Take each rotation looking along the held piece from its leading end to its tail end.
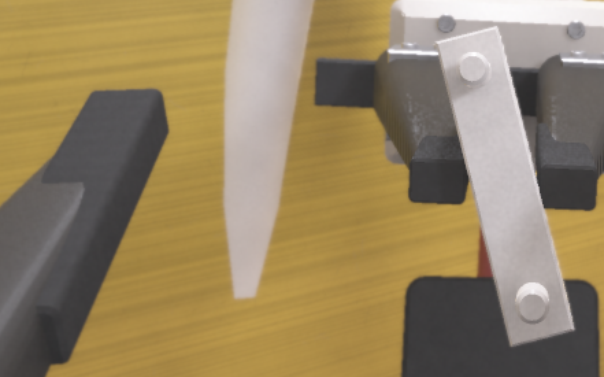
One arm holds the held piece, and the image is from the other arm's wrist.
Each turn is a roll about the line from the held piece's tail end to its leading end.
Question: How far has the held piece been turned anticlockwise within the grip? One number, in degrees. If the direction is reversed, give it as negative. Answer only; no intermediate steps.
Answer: +17
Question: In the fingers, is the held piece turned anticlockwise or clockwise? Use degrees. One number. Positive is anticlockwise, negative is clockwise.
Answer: +17
